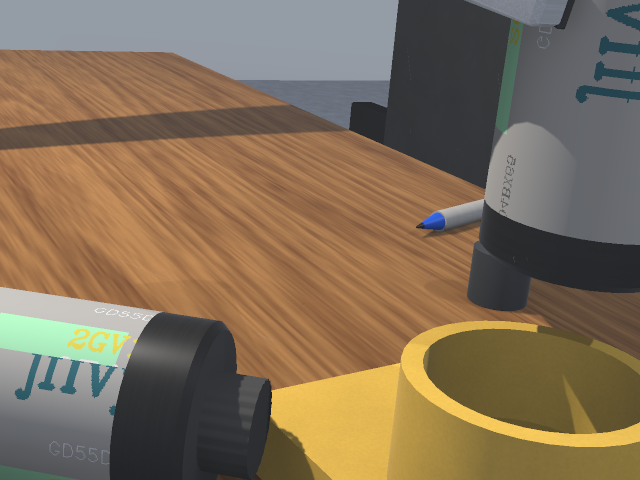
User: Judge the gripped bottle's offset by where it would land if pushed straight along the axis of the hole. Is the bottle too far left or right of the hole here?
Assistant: right
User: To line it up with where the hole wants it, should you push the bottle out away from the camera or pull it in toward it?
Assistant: Pull in
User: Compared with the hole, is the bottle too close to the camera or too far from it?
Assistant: Too far
